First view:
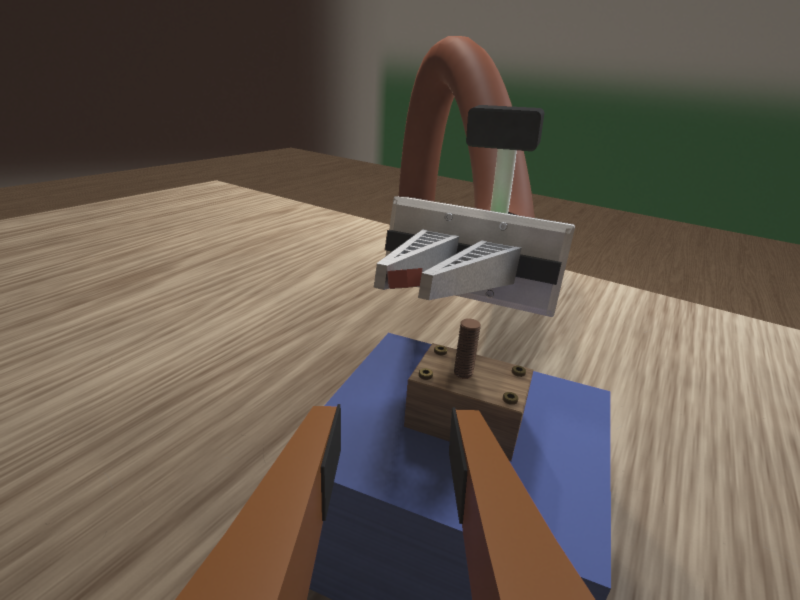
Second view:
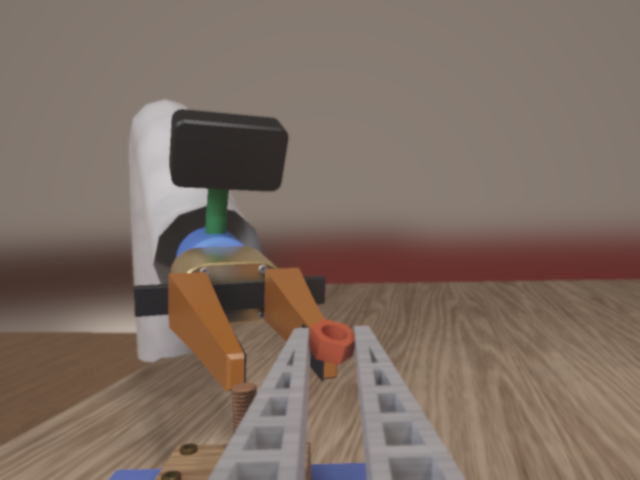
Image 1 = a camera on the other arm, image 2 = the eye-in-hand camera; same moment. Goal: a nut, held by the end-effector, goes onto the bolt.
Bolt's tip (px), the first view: (470, 323)
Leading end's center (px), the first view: (406, 287)
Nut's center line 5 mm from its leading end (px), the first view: (404, 274)
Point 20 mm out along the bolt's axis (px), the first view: (477, 274)
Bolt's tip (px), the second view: (244, 386)
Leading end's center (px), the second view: (329, 351)
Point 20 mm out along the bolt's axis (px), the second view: (241, 321)
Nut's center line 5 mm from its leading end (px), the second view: (333, 337)
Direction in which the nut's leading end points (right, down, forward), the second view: [-0.24, 0.90, 0.35]
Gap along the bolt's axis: 10 mm
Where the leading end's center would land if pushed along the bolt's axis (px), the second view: (330, 381)
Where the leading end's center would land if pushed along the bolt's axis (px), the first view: (404, 309)
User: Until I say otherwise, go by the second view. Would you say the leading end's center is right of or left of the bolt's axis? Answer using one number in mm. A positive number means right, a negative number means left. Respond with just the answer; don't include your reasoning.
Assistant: 26
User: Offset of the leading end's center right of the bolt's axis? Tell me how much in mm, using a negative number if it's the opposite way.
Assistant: 26
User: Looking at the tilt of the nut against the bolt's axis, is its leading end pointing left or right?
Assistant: Left
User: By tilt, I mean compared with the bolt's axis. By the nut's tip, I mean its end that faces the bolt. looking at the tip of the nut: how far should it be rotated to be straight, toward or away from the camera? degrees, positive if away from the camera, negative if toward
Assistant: -20.2°
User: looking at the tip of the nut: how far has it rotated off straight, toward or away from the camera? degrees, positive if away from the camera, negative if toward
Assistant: +20.2°
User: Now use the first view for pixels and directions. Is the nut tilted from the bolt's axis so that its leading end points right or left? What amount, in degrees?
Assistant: Right, 10.9°
